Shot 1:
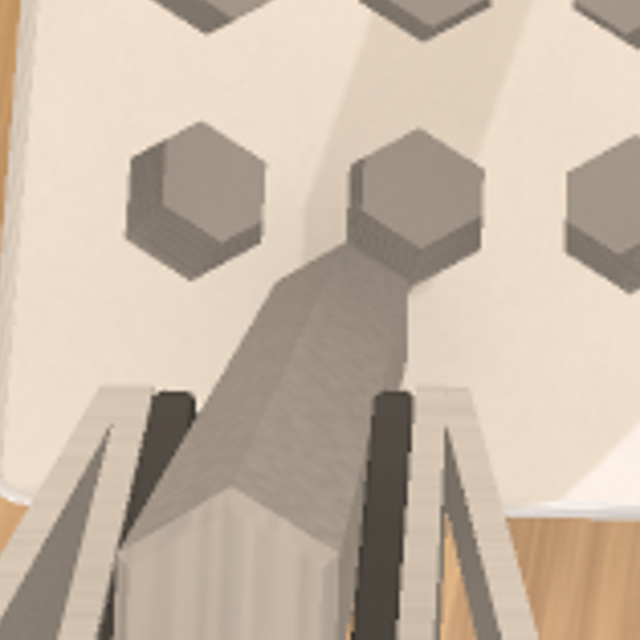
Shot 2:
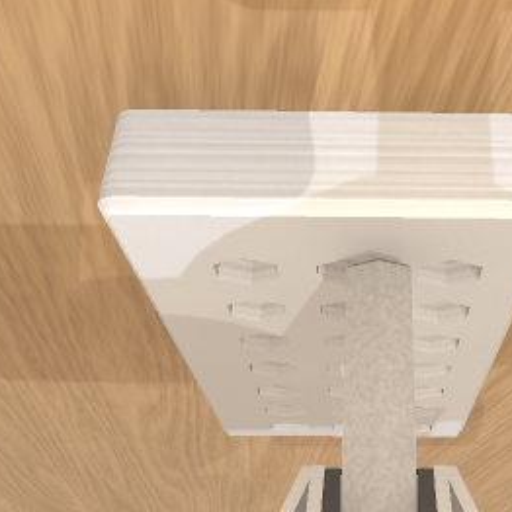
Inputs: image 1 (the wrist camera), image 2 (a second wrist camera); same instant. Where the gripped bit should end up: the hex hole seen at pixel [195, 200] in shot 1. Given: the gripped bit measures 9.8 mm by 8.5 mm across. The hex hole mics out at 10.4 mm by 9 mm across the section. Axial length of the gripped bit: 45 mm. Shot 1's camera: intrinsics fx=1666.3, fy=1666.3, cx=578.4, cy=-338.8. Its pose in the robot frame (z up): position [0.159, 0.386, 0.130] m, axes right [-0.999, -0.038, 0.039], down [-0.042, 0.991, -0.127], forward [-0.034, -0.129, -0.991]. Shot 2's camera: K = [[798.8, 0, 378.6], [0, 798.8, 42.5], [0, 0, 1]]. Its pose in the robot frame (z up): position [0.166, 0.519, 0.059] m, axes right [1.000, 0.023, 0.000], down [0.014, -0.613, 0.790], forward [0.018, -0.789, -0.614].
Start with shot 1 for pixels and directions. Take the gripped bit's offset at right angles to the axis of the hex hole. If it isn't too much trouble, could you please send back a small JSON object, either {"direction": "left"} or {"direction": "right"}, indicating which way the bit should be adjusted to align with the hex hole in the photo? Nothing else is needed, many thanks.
{"direction": "left"}
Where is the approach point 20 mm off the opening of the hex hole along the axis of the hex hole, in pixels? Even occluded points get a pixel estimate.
(126, 271)
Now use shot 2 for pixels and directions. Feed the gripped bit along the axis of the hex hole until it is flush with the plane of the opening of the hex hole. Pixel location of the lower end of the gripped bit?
(379, 254)
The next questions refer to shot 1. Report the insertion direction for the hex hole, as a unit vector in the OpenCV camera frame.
[-0.04, 0.13, 0.99]
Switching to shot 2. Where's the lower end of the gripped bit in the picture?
(379, 270)
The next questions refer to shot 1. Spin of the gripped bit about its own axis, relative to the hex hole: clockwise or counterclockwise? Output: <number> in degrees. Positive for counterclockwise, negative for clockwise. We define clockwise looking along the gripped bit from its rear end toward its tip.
1
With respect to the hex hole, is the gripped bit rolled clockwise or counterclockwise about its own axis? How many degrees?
1° counterclockwise
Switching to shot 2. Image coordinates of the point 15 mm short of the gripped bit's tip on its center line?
(379, 387)
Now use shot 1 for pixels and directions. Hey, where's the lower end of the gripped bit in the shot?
(342, 319)
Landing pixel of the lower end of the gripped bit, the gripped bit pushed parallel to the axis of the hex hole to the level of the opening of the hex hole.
(345, 310)
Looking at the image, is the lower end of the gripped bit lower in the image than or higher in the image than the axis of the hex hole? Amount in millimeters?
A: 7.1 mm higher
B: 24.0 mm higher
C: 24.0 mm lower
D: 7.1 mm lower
D
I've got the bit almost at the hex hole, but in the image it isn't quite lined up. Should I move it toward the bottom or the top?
top
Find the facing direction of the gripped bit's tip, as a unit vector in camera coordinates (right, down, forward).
[-0.04, 0.13, 0.99]
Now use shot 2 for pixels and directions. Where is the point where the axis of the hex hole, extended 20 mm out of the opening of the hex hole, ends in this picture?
(457, 424)
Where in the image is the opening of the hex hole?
(449, 274)
